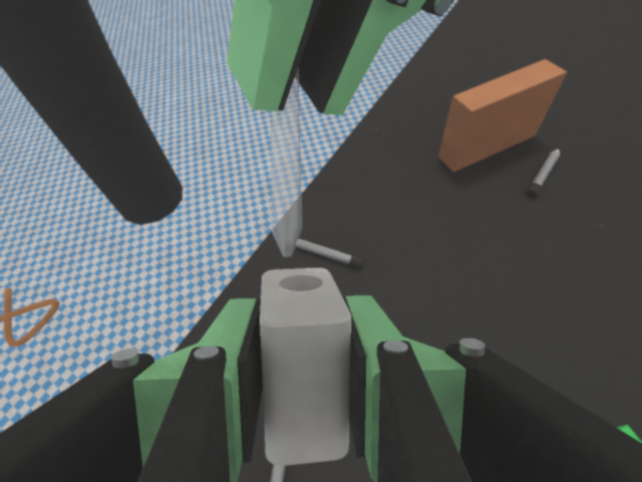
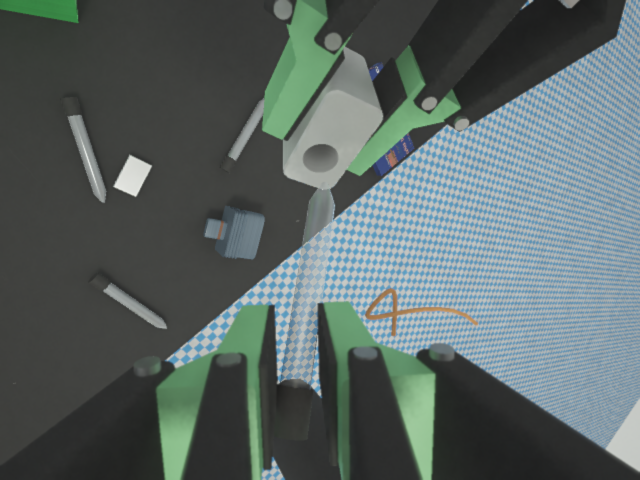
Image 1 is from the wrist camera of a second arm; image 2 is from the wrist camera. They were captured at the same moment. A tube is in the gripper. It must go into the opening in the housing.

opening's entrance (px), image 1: (301, 282)
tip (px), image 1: (287, 256)
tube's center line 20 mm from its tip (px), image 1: (286, 189)
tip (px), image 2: (324, 183)
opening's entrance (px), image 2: (320, 158)
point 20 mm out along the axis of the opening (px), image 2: (325, 200)
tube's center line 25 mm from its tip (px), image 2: (314, 251)
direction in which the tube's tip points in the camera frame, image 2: [0.14, -0.93, 0.35]
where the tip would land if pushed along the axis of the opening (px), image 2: (323, 171)
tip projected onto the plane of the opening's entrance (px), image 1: (287, 277)

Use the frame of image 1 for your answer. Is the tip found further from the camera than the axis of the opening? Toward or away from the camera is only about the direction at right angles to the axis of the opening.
yes

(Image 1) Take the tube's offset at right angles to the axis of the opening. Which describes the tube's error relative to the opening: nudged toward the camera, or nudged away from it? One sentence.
It's nudged away from the camera.

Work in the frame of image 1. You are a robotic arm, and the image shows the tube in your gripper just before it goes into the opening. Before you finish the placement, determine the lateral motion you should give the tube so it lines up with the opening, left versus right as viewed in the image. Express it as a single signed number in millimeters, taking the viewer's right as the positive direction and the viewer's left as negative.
+3.8 mm

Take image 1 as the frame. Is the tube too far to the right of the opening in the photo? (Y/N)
N

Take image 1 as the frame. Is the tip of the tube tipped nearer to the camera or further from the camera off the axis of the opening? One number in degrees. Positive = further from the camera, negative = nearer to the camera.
-22

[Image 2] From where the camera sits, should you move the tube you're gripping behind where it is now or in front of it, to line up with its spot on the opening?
In front

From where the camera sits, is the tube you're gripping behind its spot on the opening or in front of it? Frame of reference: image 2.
Behind
